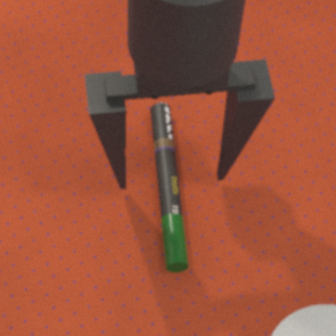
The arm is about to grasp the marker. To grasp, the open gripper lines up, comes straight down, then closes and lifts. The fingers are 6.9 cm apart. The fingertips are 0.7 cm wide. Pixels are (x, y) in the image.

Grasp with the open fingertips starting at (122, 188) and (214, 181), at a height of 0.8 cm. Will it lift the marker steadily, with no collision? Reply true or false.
true
